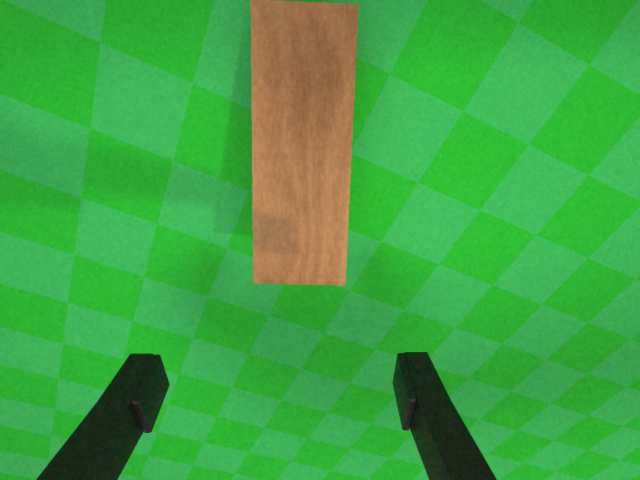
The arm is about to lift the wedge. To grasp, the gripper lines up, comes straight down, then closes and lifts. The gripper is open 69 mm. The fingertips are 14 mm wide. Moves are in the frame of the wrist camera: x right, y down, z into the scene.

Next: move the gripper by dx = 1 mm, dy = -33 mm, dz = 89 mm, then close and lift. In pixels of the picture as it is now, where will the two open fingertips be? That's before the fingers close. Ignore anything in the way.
[235, 251] and [362, 251]

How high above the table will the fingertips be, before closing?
7 mm

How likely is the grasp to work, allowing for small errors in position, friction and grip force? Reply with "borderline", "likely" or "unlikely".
borderline
